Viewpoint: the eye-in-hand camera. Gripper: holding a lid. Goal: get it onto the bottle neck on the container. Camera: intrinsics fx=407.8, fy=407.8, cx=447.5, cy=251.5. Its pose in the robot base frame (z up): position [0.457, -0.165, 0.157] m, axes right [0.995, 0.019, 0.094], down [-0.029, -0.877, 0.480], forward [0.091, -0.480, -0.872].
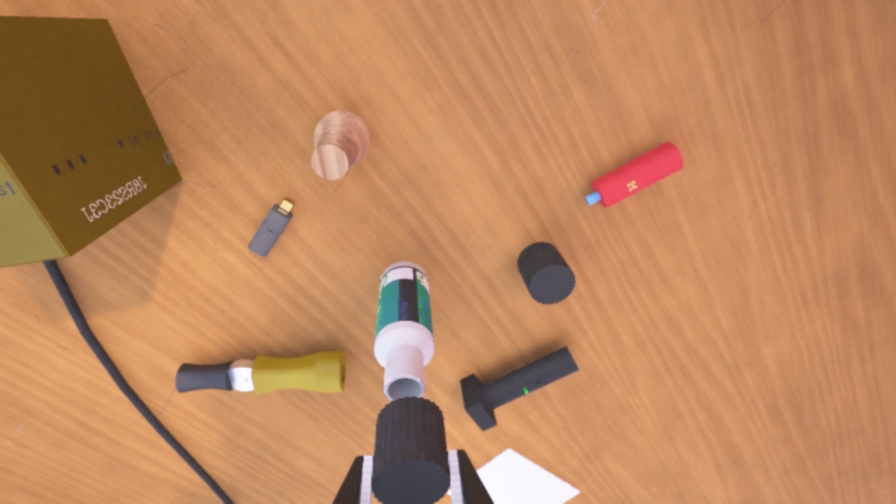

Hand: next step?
Tilt the lid's tail end 2.7 deg away from the camera, pivoting on its leading end. Move the lid 1.7 mm left and 1.3 mm toward the camera. Then guide it straight on.
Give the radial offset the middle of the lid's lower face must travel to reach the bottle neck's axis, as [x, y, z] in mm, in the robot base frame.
[-1.7, 1.3, 0.0]
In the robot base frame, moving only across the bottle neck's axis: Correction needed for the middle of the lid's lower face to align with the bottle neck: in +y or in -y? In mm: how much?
+y, 1.3 mm
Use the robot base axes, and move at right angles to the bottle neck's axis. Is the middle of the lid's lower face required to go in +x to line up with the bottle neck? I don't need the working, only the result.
No
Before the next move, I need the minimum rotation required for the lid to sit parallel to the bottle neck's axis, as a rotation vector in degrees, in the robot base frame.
[3, 0, 0]
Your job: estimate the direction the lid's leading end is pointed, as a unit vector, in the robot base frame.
[0.00, -0.05, -1.00]
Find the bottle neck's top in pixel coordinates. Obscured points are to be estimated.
[404, 390]
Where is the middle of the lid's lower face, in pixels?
[410, 421]
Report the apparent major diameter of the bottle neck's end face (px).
41 px
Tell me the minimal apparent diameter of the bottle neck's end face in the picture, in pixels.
29 px
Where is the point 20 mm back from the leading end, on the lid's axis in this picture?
[411, 484]
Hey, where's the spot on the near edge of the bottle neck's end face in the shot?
[404, 375]
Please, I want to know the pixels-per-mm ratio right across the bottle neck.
3.2
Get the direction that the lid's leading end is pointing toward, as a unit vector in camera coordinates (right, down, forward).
[-0.09, -0.44, 0.89]
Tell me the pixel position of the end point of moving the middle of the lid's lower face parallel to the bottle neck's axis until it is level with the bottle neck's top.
[409, 393]
